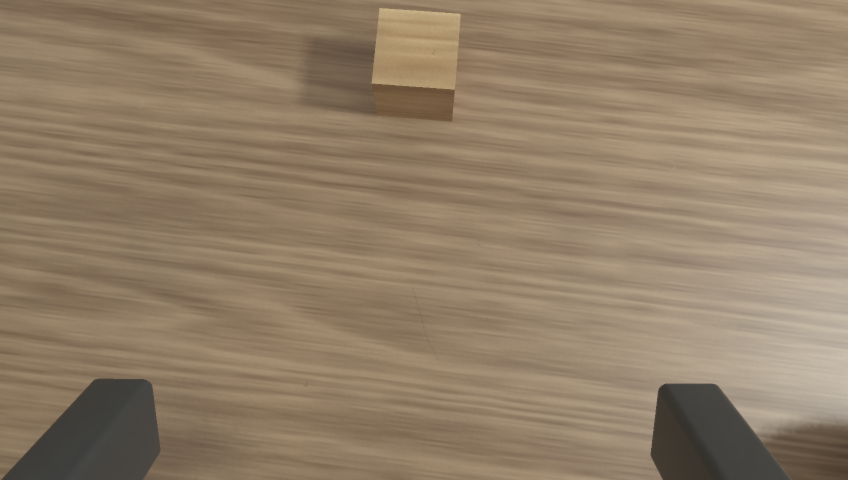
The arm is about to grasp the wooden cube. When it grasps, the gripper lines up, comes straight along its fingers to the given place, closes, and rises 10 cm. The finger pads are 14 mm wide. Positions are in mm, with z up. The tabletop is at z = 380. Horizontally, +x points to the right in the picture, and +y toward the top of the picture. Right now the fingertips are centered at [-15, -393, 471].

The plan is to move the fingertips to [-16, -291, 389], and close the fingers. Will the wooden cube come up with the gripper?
Yes.

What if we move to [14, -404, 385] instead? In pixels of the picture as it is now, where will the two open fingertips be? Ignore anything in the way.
[377, 449] and [662, 451]

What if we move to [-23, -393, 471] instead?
[101, 417] and [597, 421]
